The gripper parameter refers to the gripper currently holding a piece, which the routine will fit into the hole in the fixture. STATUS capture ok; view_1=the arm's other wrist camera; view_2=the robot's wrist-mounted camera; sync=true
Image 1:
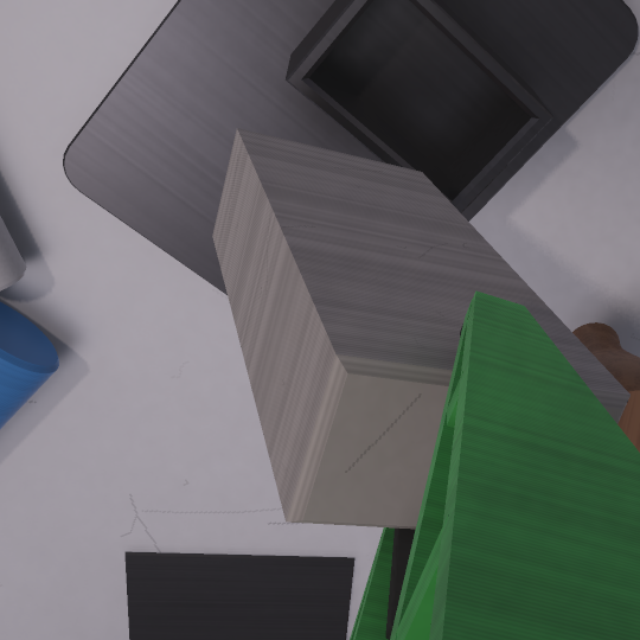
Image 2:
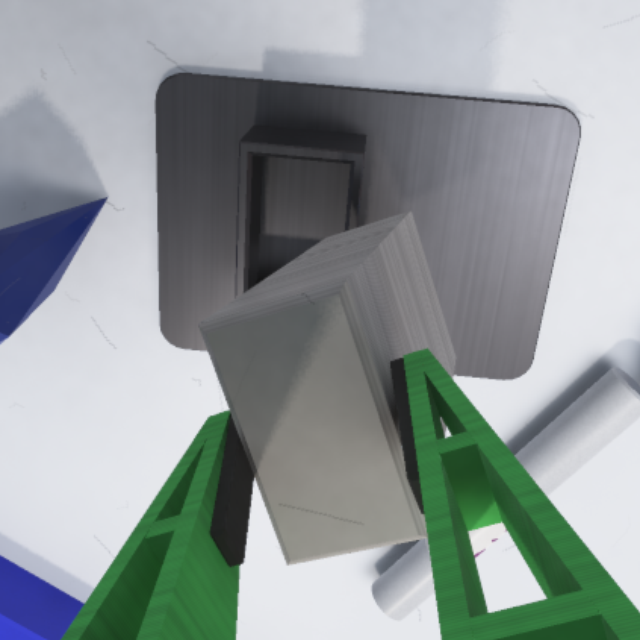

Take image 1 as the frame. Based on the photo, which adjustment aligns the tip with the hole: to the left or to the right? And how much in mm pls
right, 20.8 mm

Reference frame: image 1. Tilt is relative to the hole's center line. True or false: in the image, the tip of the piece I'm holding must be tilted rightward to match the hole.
True

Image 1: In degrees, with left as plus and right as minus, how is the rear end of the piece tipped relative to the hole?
-12°

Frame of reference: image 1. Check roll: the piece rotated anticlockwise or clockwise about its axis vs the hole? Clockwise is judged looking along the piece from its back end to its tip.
anticlockwise

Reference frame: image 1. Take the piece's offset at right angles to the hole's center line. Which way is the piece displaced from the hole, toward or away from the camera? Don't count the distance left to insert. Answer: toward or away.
away

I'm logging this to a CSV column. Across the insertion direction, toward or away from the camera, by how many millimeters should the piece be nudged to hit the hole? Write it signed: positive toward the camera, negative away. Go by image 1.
11.7

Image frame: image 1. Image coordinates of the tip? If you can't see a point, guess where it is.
(318, 200)

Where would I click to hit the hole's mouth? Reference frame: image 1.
(423, 99)

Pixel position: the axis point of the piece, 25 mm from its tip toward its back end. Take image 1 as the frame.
(349, 255)

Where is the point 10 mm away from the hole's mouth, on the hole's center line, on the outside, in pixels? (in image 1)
(427, 114)

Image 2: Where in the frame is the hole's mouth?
(296, 237)

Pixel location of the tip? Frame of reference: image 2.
(392, 296)

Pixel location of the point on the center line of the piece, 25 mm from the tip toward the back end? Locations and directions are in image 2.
(376, 323)

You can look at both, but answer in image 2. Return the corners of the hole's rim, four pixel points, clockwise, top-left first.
(251, 156), (350, 164), (337, 313), (246, 304)

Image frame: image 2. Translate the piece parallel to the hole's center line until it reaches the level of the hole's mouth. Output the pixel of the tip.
(391, 270)

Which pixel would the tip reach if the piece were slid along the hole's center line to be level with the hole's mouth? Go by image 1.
(320, 169)
